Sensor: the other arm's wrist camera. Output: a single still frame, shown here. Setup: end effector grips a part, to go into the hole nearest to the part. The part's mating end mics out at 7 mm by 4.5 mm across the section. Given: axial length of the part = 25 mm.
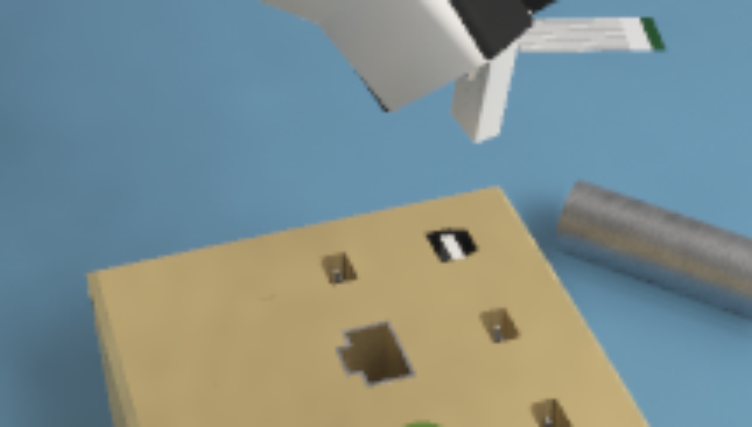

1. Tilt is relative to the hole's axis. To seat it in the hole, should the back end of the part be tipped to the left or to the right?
left

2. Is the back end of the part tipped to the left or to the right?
right

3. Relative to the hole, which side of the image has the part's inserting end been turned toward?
Left

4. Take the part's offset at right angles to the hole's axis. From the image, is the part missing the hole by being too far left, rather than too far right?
Yes

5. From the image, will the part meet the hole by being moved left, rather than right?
No

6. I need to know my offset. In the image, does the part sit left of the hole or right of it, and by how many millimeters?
Left of it, 6.1 mm

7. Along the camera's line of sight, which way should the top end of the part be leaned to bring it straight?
Away from the camera

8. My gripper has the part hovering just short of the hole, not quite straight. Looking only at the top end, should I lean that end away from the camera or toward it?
Away from the camera.

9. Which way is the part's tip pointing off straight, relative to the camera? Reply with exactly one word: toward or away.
away
